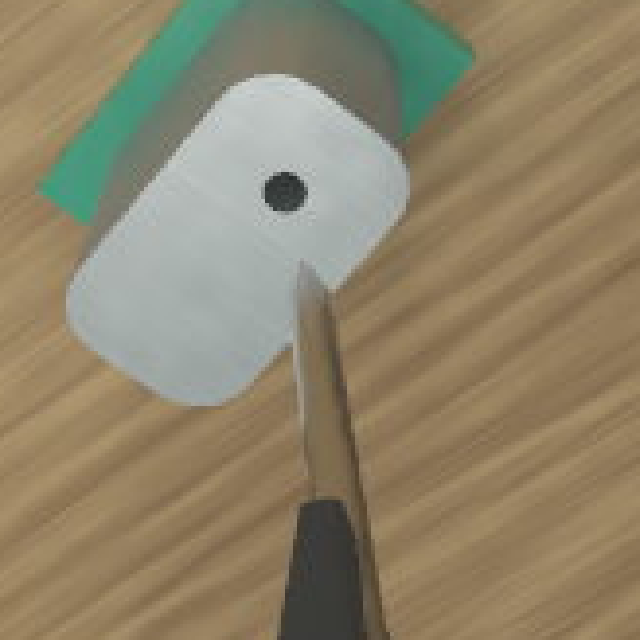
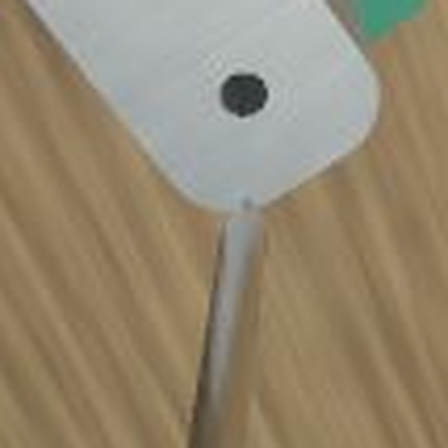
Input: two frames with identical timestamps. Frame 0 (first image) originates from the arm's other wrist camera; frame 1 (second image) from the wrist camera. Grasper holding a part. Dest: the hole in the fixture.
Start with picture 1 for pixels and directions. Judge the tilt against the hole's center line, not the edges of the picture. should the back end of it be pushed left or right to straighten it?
left

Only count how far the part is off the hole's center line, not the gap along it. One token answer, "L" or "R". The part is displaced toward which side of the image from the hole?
R

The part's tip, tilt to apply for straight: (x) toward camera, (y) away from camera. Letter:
y

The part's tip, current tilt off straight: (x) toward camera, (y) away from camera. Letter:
x

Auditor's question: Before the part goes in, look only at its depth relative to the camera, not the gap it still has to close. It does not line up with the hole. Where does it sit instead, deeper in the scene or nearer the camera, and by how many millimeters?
Nearer the camera, 1 mm

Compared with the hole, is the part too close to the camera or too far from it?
Too close

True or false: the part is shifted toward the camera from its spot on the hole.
True
